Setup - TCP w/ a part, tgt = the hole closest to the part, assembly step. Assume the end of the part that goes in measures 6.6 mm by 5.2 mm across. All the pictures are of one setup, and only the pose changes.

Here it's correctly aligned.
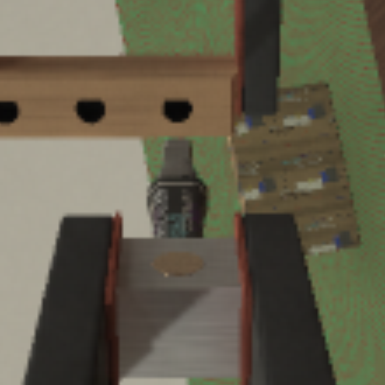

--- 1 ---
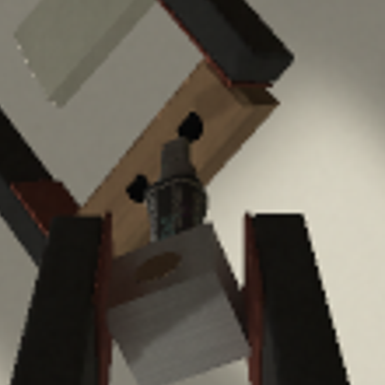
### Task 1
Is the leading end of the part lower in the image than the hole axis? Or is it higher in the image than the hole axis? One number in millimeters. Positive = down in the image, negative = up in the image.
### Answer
3.5
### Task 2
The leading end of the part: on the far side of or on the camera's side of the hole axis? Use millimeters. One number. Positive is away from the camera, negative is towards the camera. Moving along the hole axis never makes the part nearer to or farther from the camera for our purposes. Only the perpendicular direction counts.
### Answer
-2.8
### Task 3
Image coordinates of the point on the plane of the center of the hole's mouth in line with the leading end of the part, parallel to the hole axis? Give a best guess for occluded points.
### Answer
(201, 140)
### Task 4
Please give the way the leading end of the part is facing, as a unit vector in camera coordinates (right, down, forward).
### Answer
[-0.01, -0.46, 0.89]

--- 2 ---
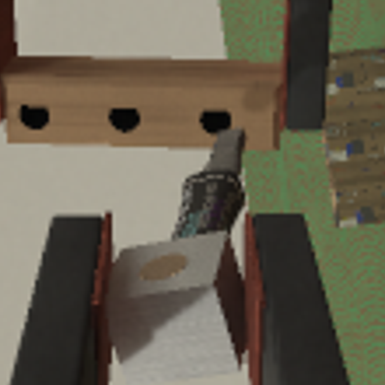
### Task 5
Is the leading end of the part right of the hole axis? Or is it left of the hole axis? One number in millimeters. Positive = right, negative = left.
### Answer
4.4
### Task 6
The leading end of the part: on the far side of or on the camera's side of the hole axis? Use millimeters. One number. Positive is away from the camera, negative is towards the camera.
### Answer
-0.8
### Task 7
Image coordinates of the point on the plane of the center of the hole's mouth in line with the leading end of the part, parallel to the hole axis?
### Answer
(234, 119)
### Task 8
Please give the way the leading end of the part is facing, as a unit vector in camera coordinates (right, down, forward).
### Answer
[0.17, -0.50, 0.85]

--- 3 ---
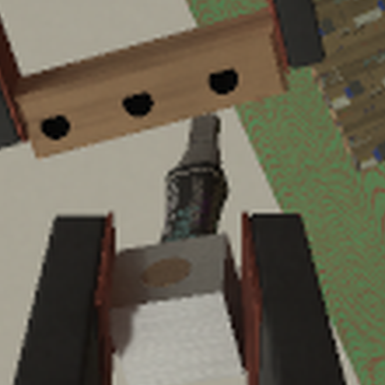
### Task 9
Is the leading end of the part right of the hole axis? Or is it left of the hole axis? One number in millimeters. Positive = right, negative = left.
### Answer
-5.2
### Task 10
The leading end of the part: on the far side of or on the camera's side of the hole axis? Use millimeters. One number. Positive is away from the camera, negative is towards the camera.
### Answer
0.4
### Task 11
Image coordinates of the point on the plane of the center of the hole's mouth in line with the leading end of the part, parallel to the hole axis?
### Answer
(202, 84)
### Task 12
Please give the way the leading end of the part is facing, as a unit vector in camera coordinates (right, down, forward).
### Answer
[0.08, -0.55, 0.83]

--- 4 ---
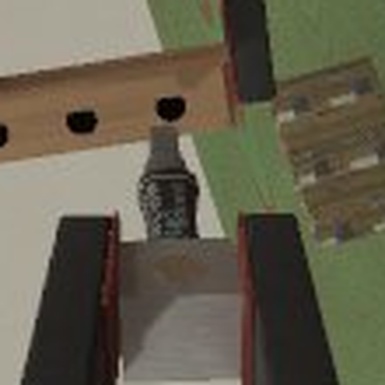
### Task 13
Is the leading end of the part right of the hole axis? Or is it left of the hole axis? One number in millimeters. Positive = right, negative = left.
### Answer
-1.8
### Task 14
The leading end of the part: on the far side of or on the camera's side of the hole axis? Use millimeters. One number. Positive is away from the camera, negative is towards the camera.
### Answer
0.9
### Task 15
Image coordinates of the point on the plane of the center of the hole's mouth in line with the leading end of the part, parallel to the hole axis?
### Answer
(163, 110)
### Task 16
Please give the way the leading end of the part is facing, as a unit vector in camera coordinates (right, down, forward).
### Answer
[-0.05, -0.51, 0.86]

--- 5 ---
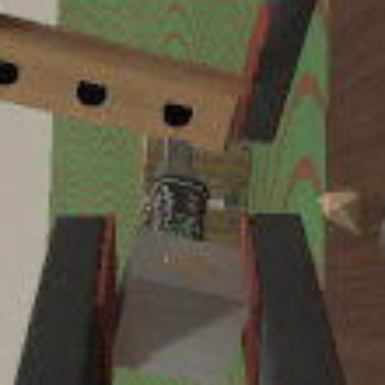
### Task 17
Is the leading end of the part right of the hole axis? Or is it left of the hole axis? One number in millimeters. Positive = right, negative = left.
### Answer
-0.1
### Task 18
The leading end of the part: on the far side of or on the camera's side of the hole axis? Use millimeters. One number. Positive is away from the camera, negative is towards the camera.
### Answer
-0.1
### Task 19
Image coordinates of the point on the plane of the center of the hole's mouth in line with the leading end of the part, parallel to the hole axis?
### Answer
(177, 112)
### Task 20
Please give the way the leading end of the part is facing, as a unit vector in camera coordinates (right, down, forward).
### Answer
[-0.01, -0.46, 0.89]
